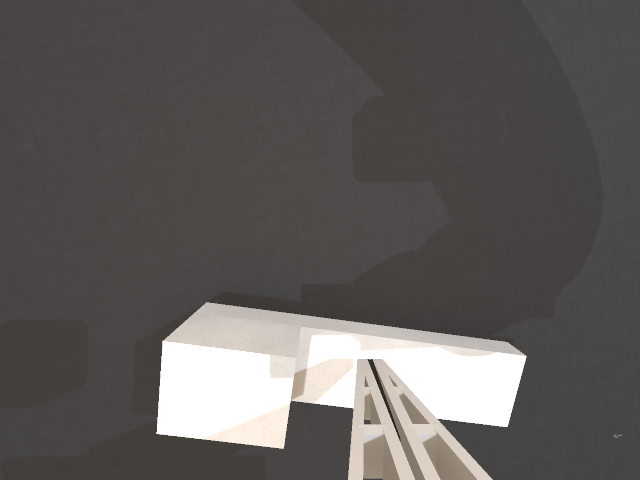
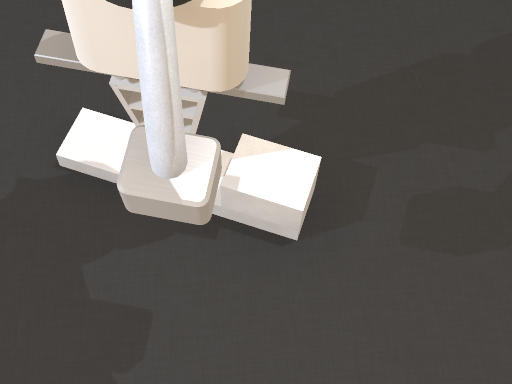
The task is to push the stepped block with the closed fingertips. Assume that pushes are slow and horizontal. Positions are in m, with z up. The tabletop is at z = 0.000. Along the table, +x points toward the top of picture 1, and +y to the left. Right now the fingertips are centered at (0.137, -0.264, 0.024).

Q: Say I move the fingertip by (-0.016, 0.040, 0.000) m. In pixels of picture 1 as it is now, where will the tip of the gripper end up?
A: (272, 399)

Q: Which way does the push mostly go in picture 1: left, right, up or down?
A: left

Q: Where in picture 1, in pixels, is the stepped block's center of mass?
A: (314, 367)

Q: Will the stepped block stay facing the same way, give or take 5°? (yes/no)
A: yes

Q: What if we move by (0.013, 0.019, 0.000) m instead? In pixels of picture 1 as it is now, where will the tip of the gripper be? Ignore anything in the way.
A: (323, 334)
